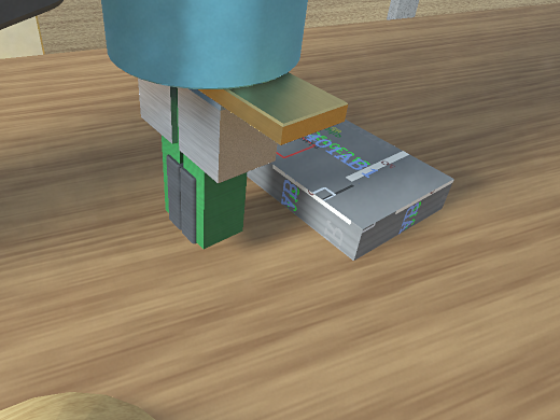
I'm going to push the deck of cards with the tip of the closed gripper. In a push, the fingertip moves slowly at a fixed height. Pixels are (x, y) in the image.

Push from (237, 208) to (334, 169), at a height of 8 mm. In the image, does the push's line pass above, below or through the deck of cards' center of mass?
Through it

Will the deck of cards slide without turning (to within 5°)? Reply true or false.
true
